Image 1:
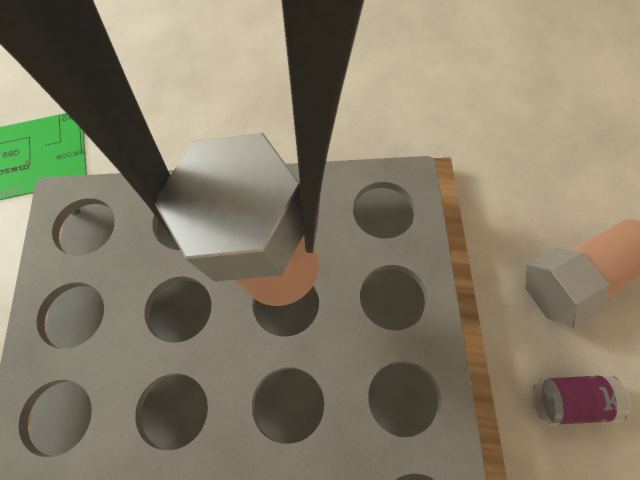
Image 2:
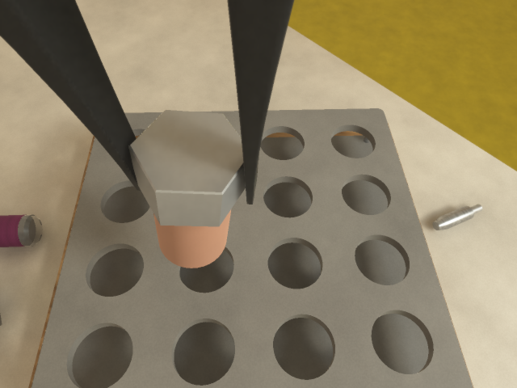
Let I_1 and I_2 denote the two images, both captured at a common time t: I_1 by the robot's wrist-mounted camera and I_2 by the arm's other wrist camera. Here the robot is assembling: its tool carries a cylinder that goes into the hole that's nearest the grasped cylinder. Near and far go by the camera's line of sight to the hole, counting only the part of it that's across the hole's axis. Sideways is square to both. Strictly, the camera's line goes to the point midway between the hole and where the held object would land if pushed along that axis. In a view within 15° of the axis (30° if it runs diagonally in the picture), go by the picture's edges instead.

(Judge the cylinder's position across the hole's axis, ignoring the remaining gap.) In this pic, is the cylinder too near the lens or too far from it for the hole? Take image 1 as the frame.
Too far

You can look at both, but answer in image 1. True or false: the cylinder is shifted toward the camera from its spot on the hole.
False

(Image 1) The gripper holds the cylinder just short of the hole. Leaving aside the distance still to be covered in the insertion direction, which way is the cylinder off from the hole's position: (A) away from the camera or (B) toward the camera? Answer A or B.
A

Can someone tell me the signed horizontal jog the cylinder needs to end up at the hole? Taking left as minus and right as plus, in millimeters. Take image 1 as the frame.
-2.9 mm

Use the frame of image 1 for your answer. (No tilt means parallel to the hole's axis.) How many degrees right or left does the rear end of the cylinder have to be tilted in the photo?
6° right.

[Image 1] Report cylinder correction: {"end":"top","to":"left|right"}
{"end":"top","to":"right"}

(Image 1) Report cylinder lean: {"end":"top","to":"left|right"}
{"end":"top","to":"left"}
